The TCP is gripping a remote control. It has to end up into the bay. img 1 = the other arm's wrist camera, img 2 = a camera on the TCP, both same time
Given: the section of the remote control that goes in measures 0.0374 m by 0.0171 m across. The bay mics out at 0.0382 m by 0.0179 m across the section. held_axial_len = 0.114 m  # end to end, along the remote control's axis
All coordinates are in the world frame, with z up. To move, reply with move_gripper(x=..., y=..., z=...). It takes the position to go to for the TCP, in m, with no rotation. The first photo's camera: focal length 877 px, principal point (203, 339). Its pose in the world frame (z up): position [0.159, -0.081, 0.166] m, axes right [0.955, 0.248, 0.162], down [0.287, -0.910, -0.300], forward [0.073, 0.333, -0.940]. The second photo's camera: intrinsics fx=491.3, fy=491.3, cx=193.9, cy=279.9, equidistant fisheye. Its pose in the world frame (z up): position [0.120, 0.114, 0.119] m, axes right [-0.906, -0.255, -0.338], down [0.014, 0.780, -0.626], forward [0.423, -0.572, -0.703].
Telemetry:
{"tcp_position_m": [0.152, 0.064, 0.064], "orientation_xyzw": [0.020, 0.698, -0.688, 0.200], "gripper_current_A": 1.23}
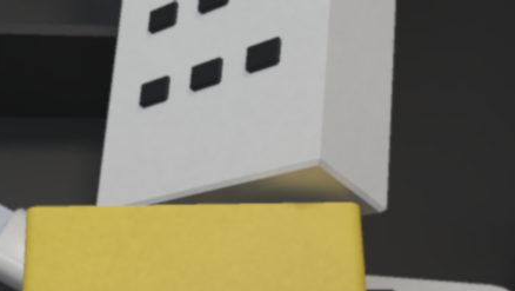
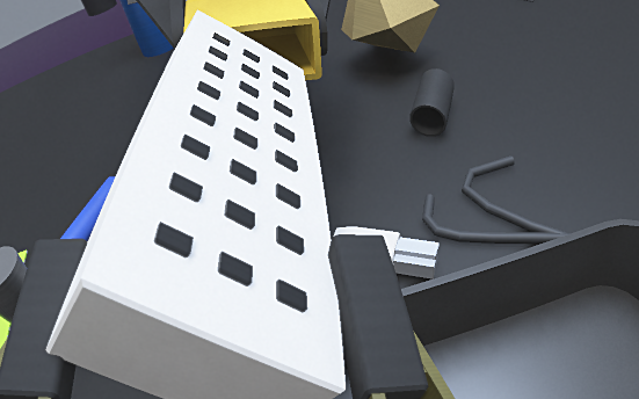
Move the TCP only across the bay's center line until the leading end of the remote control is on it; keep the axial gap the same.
move_gripper(x=0.147, y=0.063, z=0.062)
